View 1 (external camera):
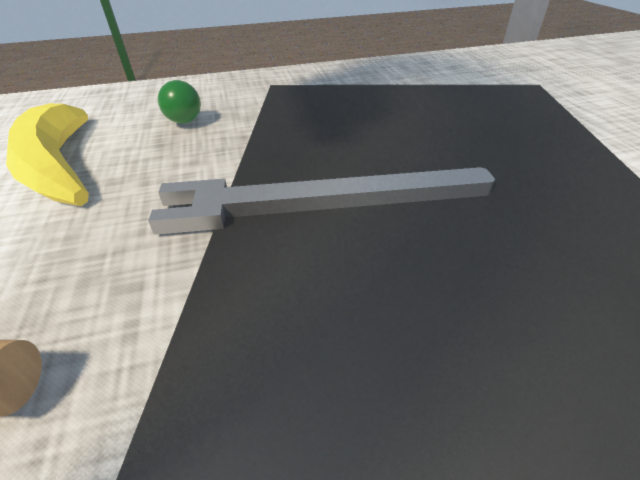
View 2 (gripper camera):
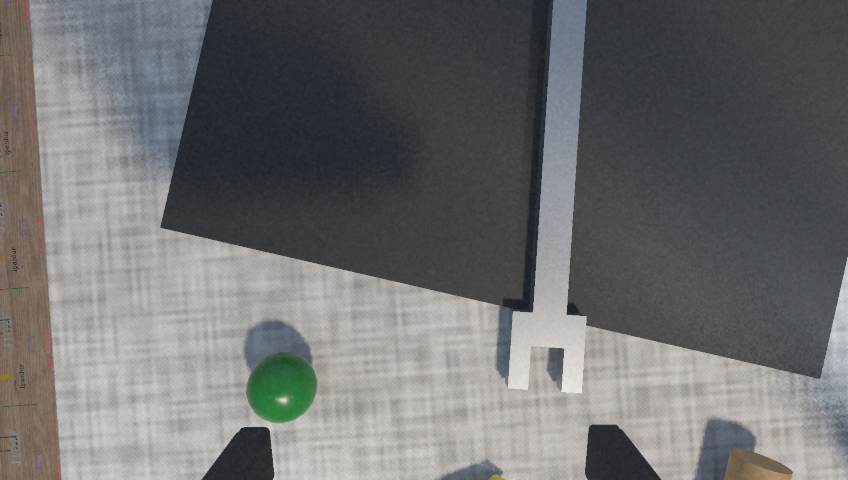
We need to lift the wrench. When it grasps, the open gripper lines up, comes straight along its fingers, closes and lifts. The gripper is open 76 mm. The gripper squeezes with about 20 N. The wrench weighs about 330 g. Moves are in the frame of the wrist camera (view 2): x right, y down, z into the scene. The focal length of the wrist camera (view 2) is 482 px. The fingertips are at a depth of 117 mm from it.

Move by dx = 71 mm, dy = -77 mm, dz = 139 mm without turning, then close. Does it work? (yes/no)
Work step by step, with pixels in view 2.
Open fingertips: [487, 192] and [630, 191]
Their height above the table: 5 mm
Way in: clear.
The fingers overlap it by 7 mm from their tips.
Width at the pads: 18 mm
Once gripped, the pads press on it head-on.
Weight: about 330 g
Center of mass: [554, 209]
The pads can hold that.
Answer: yes
